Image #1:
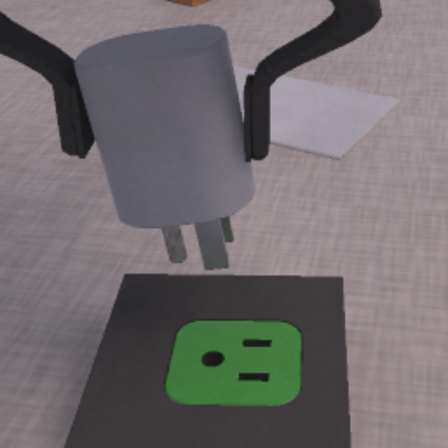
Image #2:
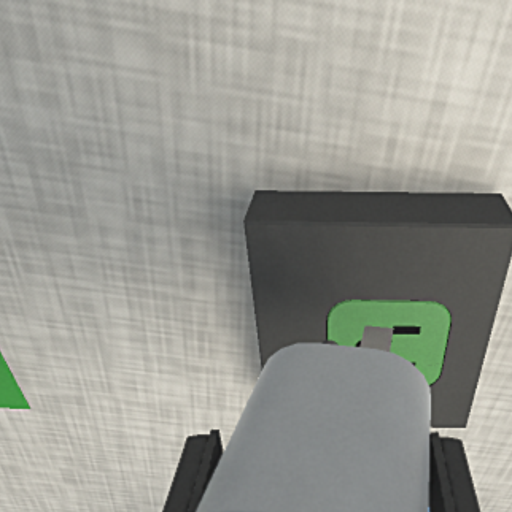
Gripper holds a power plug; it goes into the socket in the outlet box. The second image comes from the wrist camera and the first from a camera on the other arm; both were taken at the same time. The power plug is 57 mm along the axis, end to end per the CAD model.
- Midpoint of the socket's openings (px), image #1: [235, 359]
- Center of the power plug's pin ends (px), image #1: [201, 257]
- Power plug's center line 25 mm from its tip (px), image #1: [180, 171]
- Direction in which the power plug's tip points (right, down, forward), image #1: [0.15, 0.87, 0.47]
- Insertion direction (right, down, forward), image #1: [0.01, 0.85, 0.52]
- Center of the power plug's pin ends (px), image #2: [355, 349]
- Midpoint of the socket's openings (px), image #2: [386, 348]
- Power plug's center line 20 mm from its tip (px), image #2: [341, 405]
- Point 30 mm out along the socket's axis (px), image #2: [393, 424]
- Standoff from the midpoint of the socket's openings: 20.9 mm
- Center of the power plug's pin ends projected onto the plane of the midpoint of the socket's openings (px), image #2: [354, 300]
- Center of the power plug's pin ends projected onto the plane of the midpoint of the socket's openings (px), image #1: [205, 319]
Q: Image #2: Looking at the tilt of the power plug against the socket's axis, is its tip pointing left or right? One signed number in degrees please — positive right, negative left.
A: 7.9
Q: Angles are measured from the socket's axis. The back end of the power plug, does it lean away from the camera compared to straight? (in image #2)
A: No
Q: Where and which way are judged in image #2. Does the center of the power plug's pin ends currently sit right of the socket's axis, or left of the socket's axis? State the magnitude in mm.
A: 7.9 mm left
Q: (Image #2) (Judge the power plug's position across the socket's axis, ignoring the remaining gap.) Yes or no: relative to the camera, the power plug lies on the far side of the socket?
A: No
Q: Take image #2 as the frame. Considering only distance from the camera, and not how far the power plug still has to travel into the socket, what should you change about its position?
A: Move it farther from the camera
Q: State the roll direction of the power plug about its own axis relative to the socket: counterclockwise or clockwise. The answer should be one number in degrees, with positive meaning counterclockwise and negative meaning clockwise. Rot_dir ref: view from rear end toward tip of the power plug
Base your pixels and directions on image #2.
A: 0.3
